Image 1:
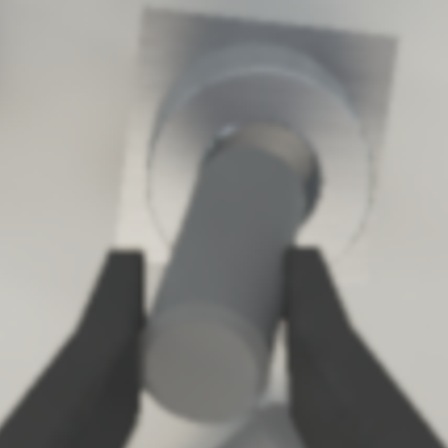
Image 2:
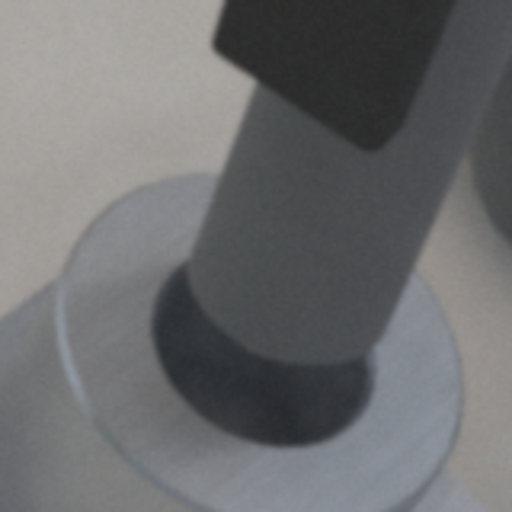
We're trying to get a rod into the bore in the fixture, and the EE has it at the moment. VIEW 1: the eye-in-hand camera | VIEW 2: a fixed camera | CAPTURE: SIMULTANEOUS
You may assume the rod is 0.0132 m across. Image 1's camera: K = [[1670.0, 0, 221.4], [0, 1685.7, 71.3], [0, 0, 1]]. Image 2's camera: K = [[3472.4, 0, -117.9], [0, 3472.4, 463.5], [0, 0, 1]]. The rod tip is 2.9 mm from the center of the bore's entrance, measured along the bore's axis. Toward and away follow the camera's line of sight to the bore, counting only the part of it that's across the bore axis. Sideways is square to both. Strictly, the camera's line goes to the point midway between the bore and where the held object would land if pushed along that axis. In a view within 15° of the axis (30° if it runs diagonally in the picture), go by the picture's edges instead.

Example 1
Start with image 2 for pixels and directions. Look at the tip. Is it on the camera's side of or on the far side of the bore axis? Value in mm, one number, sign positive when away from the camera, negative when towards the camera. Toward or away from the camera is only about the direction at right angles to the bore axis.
1.4

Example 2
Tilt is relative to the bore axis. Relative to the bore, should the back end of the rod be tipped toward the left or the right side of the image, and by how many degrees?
Toward the right side, 8 degrees

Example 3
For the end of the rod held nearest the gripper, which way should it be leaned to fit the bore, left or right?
right

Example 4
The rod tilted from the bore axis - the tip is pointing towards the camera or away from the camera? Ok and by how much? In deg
Towards, 10 degrees

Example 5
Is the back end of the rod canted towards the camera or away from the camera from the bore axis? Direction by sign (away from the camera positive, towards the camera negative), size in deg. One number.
10
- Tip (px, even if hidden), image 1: x=249, y=193
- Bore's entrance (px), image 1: x=260, y=182
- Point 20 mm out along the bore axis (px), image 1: x=267, y=230
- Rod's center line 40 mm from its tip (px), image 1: x=201, y=367
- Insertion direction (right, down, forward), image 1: [-0.01, -0.19, 0.98]
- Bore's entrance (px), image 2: x=264, y=345
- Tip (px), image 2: x=283, y=303
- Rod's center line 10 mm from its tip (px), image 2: x=331, y=187
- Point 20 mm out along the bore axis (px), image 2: x=379, y=164
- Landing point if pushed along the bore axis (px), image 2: x=267, y=327
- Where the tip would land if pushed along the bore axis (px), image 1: x=249, y=187

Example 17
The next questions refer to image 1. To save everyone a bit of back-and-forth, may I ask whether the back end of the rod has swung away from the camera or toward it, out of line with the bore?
Away

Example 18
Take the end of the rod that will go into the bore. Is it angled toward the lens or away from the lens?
Toward the lens

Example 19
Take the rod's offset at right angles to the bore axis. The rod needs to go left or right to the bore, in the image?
Right
